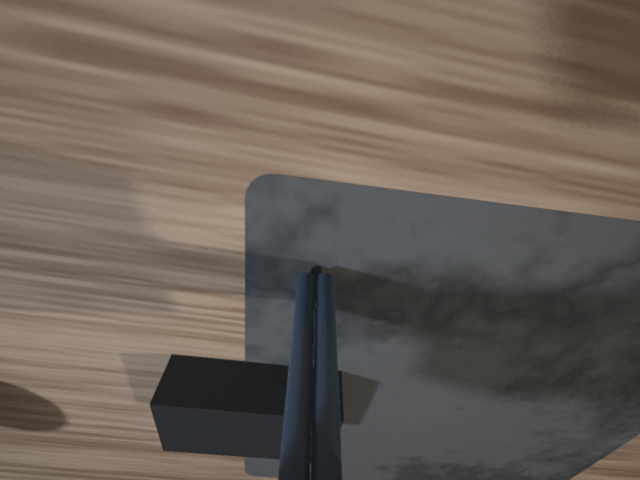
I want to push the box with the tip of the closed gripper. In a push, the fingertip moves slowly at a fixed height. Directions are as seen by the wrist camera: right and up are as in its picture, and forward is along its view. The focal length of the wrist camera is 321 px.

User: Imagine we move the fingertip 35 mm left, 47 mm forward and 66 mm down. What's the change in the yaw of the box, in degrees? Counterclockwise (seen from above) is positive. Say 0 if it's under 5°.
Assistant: 0
